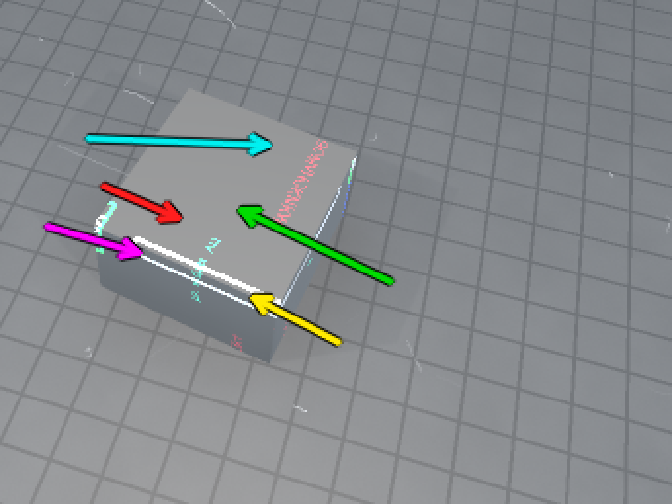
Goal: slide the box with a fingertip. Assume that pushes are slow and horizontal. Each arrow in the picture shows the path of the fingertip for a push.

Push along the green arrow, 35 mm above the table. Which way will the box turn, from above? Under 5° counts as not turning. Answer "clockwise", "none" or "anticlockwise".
none
